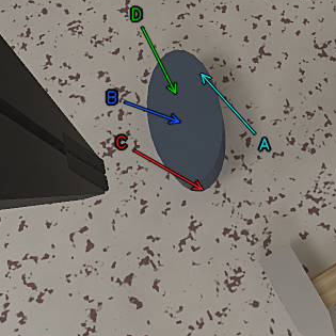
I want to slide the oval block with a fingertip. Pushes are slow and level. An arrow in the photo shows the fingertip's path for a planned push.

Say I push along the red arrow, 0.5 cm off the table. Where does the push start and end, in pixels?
From (133, 150) to (202, 189)

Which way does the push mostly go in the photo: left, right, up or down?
right

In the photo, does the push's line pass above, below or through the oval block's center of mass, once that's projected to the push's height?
Below it

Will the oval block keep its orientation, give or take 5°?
No
